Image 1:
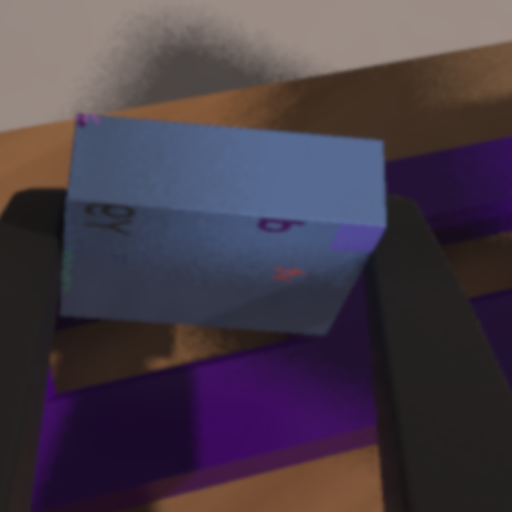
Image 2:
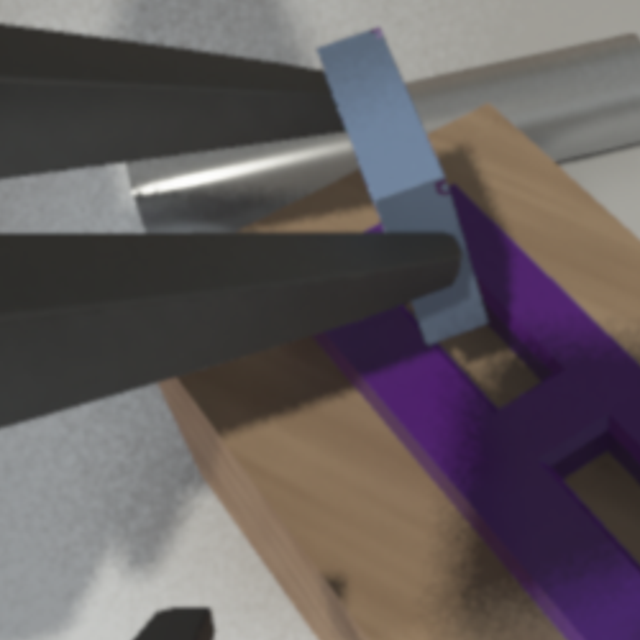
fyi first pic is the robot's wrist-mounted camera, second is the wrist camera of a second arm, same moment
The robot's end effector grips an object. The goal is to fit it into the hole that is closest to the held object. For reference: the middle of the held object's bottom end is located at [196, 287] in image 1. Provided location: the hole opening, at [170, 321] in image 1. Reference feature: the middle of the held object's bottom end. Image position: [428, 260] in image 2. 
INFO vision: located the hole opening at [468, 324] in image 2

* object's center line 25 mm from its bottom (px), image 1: [225, 185]
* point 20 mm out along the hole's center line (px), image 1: [181, 236]
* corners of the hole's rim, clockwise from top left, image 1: [39, 309], [274, 258], [299, 332], [55, 389]
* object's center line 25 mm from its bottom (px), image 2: [383, 129]
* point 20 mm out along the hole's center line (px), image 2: [454, 230]
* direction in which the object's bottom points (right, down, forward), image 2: [0.11, 0.53, 0.84]
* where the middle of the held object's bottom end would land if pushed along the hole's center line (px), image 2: [442, 342]
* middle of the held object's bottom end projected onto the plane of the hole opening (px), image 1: [184, 359]
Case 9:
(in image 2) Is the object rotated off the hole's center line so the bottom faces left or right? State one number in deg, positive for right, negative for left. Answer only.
6
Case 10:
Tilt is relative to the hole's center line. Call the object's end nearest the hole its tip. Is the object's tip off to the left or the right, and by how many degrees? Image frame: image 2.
The right, 6°
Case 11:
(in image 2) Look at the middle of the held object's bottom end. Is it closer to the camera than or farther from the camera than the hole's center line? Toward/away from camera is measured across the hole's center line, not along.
closer
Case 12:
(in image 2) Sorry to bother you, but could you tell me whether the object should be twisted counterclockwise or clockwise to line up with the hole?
Counterclockwise
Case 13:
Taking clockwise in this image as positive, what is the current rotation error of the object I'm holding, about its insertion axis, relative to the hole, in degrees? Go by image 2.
+17°
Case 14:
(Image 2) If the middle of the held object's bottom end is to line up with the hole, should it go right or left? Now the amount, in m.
right, 0.0042 m
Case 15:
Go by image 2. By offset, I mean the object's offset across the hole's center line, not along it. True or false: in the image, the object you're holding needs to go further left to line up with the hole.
False
